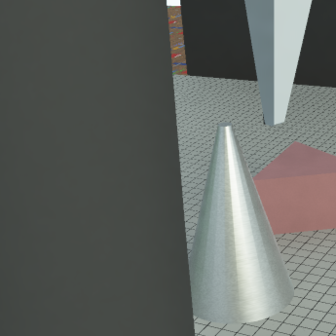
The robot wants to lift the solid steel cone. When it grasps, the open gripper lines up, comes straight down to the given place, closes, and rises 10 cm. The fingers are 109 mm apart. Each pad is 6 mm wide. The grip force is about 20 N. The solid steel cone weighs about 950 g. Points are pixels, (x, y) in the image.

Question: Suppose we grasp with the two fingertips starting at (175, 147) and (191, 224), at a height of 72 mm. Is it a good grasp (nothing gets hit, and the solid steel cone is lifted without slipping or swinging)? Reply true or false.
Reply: false
